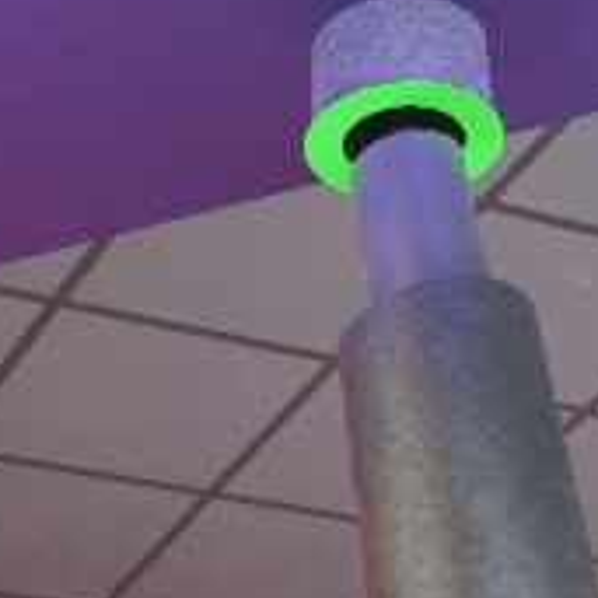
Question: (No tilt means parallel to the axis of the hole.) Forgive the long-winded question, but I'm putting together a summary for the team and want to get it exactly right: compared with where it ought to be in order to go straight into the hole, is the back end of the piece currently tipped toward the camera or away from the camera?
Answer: Toward
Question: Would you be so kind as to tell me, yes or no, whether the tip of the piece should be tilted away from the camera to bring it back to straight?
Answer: No
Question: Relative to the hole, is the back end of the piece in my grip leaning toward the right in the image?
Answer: Yes
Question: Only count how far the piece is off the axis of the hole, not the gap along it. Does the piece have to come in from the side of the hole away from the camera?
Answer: No
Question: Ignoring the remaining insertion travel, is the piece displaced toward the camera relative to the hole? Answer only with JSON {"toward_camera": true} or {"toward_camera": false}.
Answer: {"toward_camera": true}
